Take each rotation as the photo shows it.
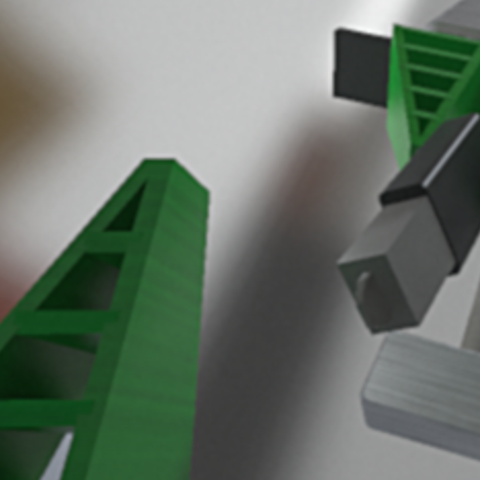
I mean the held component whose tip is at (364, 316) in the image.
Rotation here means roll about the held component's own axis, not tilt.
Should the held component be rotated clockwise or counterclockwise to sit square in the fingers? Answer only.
clockwise
